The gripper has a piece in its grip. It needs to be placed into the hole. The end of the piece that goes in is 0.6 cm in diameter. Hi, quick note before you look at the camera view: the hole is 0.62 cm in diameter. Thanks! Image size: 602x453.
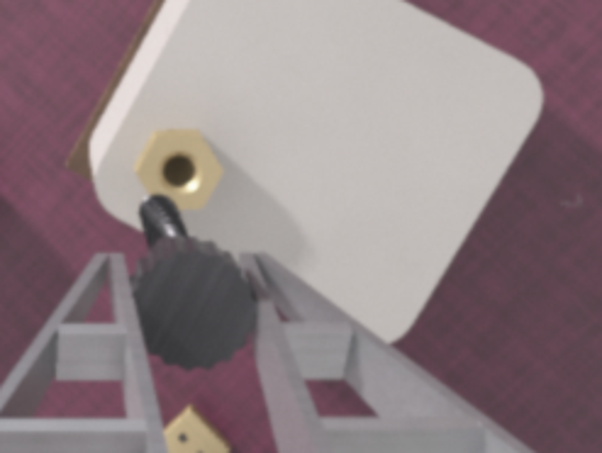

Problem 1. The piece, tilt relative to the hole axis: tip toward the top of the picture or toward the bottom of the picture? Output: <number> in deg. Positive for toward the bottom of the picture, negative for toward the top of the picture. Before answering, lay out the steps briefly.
Tip at (158, 211)
30 mm back along its center line: (179, 272)
If it were straight, that would be at (179, 272)
The difference has a component of 0.0 px toward the bottom of the picture
At about 7.69 px/mm, that's 0.0 / 7.69 = 0.0 mm
Its rear end leans asin(0.0 / 30) = 0° that way
Answer: 0
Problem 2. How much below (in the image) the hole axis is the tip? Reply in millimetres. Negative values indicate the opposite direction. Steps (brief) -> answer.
Tip at (158, 211), hole at (179, 172)
Gap along the axis ≈ 42.5 mm
Pushed straight in, it lands at (137, 153)
Its miss has a component of 17.8 px toward the top of the picture
Scale that way ≈ 5.28 px/mm
Offset = 17.8 / 5.28 = 3.4 mm
Answer: -3.4
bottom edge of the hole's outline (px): (179, 188)
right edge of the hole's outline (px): (196, 172)
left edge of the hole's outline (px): (162, 172)
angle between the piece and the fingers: 25°
